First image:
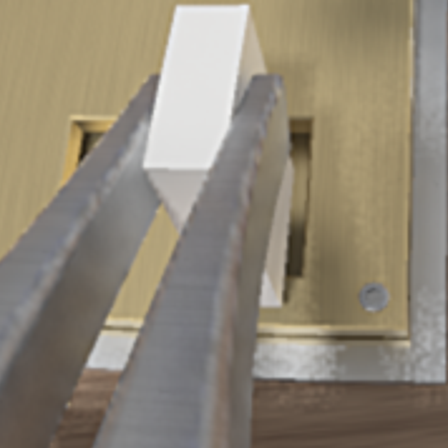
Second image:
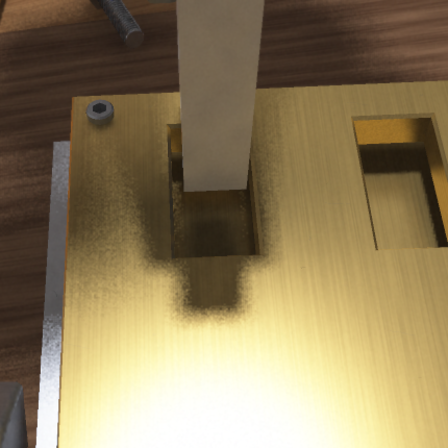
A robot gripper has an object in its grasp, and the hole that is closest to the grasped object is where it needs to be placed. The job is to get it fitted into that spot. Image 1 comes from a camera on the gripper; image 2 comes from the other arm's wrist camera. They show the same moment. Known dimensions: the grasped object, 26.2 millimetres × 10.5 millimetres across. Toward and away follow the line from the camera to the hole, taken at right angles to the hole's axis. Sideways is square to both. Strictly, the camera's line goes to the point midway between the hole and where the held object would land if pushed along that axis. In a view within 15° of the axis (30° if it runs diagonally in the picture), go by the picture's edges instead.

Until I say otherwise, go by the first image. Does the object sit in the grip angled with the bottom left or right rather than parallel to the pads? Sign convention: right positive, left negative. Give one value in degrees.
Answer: 0
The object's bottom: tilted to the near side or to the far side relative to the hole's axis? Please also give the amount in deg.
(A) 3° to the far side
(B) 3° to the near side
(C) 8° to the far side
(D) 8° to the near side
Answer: D
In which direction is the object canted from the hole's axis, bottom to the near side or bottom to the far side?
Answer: near side
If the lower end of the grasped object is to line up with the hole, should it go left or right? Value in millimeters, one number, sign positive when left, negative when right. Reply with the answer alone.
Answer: -5.3
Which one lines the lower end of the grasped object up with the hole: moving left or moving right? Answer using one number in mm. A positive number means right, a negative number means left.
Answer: 5.3
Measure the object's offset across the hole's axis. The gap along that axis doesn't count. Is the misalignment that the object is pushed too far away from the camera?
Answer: No
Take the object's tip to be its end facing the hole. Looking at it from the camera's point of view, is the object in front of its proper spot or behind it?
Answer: front
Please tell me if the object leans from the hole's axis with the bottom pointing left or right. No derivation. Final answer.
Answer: left
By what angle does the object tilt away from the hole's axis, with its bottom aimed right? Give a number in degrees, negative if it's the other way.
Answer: -5
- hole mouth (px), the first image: x=267, y=195
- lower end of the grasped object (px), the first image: x=257, y=235
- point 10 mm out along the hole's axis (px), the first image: x=256, y=176
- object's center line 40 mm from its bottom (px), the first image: x=206, y=107
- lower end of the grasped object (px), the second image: x=211, y=125
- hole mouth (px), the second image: x=212, y=186
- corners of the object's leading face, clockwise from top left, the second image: x=178, y=66, x=237, y=63, x=246, y=189, x=184, y=191
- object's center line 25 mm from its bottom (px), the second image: x=213, y=13
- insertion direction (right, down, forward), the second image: [0.03, 0.47, 0.88]
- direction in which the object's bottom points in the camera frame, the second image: [0.02, 0.32, 0.95]
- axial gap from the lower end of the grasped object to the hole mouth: 5.0 mm
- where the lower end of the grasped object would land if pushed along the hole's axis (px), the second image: x=211, y=147
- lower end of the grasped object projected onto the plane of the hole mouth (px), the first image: x=263, y=244
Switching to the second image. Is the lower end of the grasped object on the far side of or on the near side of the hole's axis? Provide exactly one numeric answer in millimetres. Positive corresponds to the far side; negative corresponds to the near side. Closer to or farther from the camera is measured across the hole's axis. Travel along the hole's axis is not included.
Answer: 9.2
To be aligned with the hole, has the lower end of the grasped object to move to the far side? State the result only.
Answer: no
